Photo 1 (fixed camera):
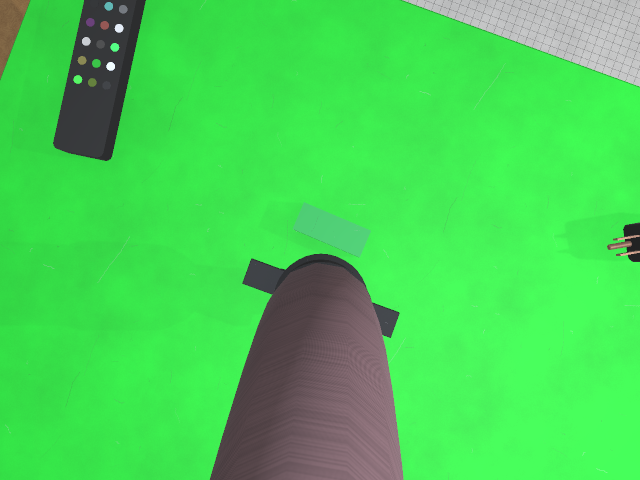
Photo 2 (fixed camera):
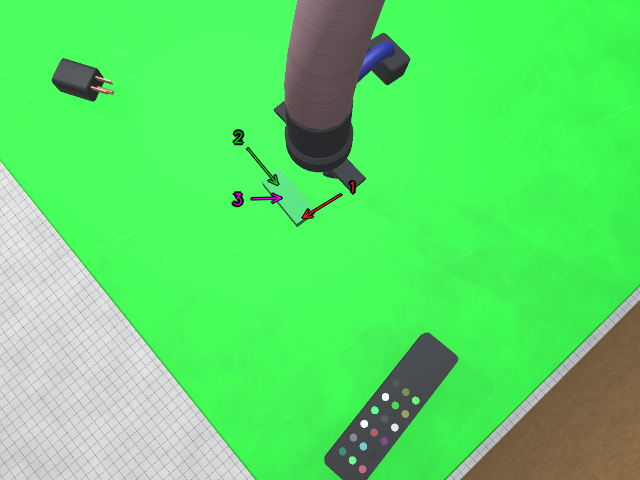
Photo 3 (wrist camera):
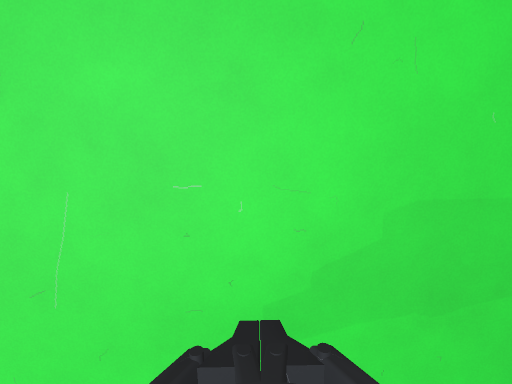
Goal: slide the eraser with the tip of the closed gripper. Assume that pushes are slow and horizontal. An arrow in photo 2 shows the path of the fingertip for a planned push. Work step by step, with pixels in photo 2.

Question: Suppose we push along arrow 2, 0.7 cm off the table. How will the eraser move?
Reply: Center of mass: [288, 197]
Path: [247, 148] to [277, 184]
The line of the push goes through the center of mass.
That leaves almost no lever to turn it.
Answer: It slides along with almost no turn.
